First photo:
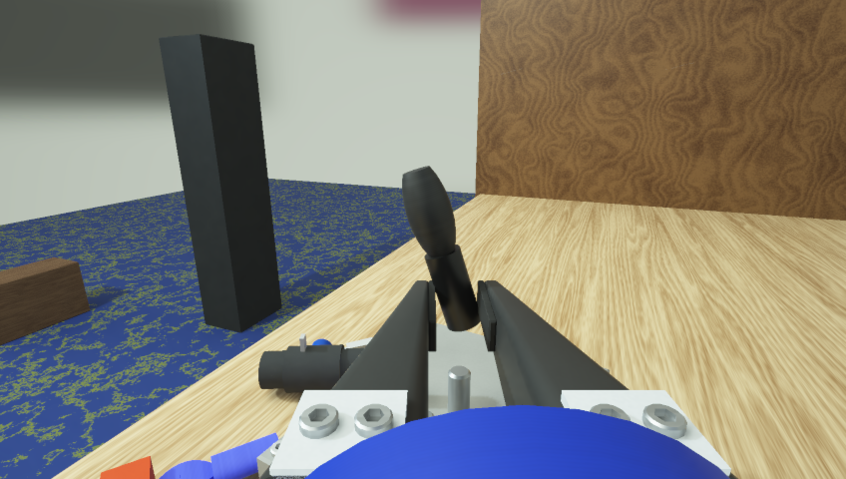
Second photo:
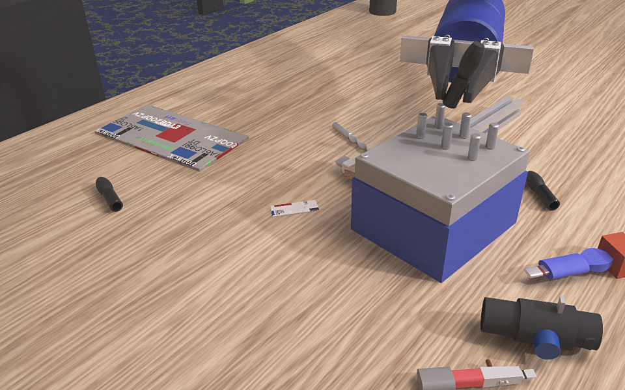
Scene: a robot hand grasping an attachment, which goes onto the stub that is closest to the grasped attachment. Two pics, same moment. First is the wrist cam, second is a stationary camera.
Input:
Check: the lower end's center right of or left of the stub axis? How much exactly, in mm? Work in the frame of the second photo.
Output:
Left, 1.5 mm
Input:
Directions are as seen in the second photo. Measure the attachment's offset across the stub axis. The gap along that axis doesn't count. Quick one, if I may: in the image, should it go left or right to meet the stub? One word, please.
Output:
right
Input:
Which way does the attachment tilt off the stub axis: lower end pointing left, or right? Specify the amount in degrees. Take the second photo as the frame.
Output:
Left, 17 degrees
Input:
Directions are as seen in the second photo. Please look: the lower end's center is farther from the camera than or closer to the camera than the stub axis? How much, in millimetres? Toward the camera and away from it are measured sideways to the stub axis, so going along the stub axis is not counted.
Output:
Closer, 0.8 mm
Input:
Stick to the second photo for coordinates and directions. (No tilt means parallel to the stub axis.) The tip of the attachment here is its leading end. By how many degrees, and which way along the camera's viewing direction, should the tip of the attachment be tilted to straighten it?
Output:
3° toward the camera
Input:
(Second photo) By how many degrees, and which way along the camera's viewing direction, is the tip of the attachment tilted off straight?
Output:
3° away from the camera
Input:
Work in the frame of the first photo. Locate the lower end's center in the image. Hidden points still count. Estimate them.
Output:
[464, 322]
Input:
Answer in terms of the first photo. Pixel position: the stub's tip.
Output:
[459, 370]
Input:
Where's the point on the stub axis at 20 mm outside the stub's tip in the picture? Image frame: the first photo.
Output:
[460, 318]
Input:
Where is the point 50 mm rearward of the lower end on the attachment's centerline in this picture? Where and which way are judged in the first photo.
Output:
[419, 181]
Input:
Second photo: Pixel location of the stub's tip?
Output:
[448, 124]
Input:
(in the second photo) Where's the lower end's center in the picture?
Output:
[449, 104]
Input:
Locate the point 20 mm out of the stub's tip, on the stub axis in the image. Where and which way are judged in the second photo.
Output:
[451, 101]
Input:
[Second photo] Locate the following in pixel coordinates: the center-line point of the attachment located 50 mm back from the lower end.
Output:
[477, 48]
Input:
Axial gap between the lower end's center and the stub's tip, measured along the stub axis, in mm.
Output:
18.1 mm
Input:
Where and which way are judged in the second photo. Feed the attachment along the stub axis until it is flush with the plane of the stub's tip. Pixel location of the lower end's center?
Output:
[446, 124]
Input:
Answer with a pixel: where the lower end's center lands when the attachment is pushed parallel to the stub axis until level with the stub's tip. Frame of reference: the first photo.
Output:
[463, 369]
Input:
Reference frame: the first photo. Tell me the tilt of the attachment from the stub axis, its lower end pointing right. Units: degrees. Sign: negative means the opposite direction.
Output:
+17
